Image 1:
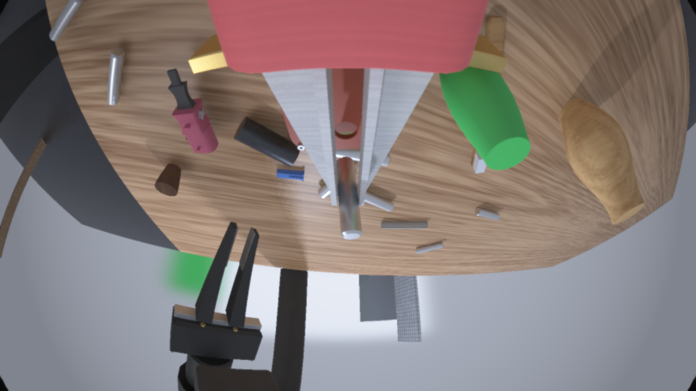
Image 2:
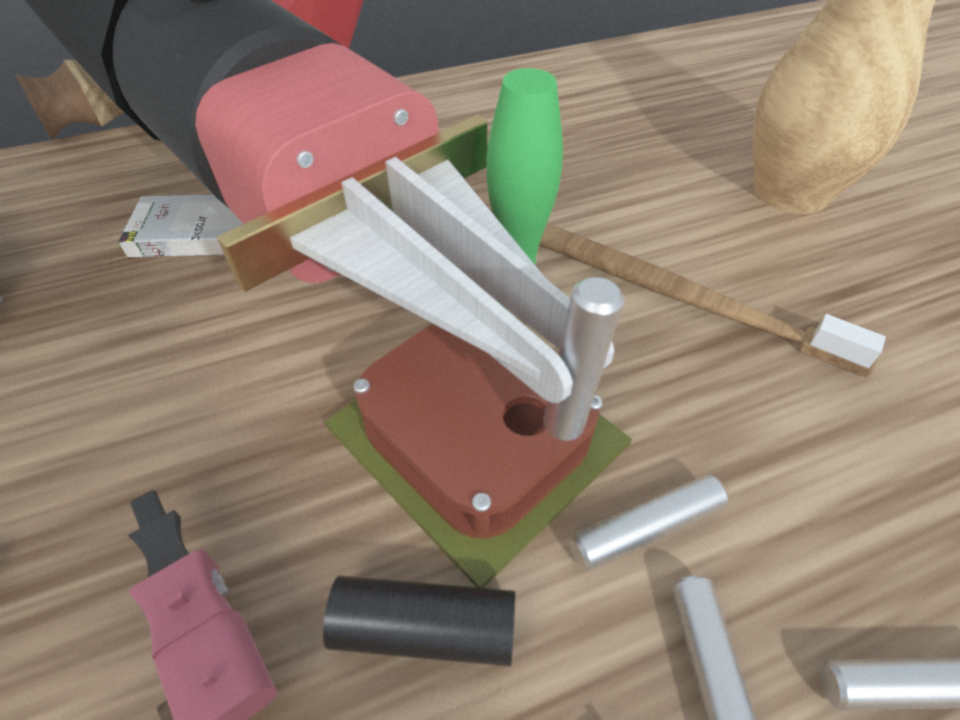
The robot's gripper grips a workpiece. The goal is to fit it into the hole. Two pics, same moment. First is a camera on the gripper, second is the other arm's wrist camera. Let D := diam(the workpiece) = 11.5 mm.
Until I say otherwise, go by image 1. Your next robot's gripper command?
Swing the workpiece's rear end 4 degrees left, pivoting on its tip. Shift the workpiece 14.8 mm toward the camera. Then guide it straight in.
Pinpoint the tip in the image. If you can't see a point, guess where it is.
(344, 161)
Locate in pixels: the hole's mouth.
(345, 131)
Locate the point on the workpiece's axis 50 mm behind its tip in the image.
(351, 234)
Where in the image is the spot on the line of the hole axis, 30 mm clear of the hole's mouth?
(346, 169)
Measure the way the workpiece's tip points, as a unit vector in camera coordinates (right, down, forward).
[-0.08, -0.86, 0.51]
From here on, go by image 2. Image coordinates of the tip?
(563, 425)
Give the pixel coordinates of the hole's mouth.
(526, 414)
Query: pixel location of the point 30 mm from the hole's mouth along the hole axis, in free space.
(533, 352)
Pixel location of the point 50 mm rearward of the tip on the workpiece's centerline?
(598, 294)
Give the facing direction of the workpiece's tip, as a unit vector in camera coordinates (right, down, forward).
[-0.05, 0.66, 0.75]
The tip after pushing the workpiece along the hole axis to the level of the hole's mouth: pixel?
(558, 448)
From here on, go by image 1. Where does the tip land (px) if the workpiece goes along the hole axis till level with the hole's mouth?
(344, 146)
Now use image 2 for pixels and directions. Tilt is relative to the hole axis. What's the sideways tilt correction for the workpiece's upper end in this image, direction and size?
Left, 2°
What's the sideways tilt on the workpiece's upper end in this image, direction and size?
Right, 2°
